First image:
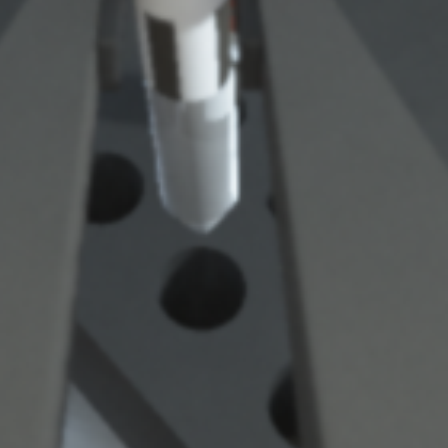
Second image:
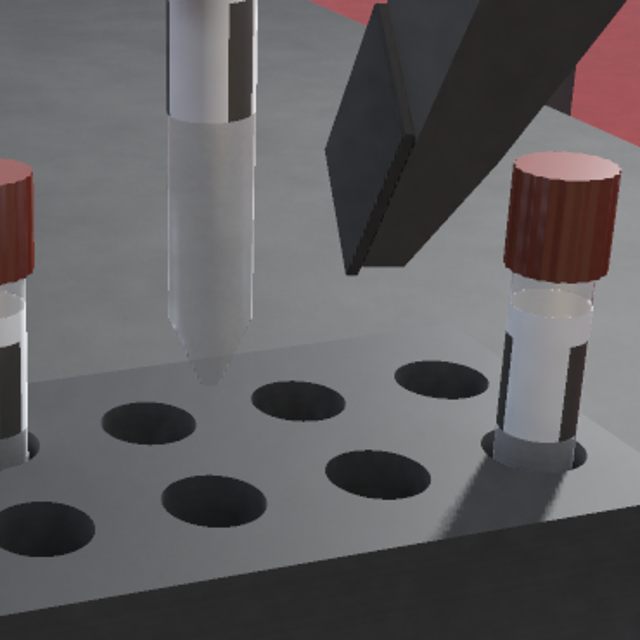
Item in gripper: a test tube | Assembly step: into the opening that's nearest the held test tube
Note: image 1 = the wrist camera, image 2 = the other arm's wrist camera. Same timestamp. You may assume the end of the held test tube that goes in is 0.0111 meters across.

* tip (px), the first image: (201,224)
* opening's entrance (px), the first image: (201,287)
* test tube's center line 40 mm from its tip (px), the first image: (187,58)
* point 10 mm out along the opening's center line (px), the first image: (201,257)
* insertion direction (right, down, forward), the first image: [0.02, 0.69, 0.73]
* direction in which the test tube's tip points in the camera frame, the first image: [0.07, 0.69, 0.72]
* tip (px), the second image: (209,381)
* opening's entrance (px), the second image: (213,500)
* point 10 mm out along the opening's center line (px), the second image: (215,436)
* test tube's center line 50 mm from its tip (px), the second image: (211,21)
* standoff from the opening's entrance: 0.018 m
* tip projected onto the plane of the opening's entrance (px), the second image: (206,499)
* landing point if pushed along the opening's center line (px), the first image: (200,281)
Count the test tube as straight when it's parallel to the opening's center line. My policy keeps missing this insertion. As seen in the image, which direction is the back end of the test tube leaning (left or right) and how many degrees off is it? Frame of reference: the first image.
Left, 3 degrees
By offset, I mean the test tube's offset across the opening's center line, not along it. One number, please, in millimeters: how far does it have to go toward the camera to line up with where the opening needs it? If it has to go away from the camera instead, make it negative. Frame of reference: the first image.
+1 mm
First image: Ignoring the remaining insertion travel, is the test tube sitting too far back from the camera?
Yes.
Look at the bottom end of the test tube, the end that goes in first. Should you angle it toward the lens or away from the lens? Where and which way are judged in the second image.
toward
